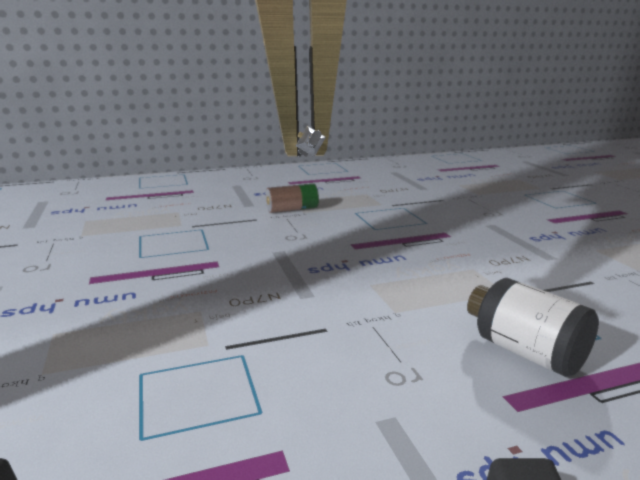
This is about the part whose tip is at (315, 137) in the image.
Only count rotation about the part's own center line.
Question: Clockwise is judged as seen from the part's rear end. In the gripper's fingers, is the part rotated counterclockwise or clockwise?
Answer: counterclockwise
